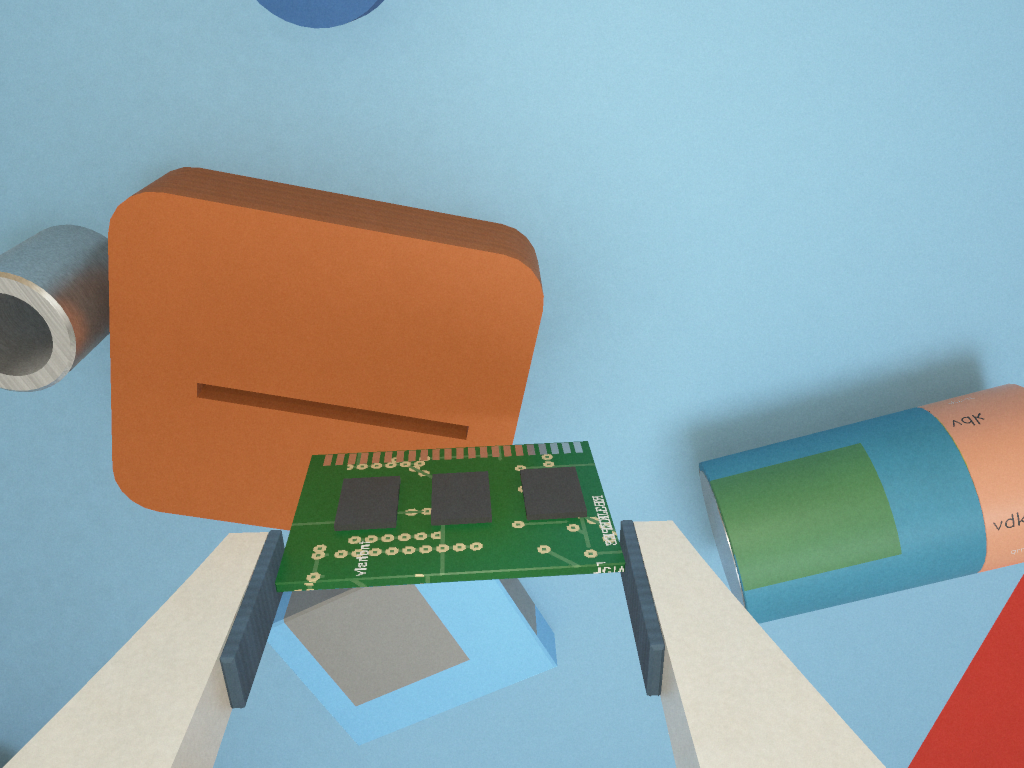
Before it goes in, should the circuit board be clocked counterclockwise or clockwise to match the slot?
clockwise

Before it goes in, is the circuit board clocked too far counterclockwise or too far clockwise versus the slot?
counterclockwise

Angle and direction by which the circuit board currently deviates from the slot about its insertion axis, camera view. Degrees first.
12° counterclockwise

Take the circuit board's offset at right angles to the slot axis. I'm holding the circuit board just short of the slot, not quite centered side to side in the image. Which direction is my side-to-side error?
Rightward.

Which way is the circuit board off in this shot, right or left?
It's off to the right.

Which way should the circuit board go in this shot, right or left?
It should go left.

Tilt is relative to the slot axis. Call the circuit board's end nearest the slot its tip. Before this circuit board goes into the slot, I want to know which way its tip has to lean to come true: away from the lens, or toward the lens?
Toward the lens

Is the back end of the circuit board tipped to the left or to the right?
right

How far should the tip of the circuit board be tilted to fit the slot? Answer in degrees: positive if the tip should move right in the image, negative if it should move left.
+2°
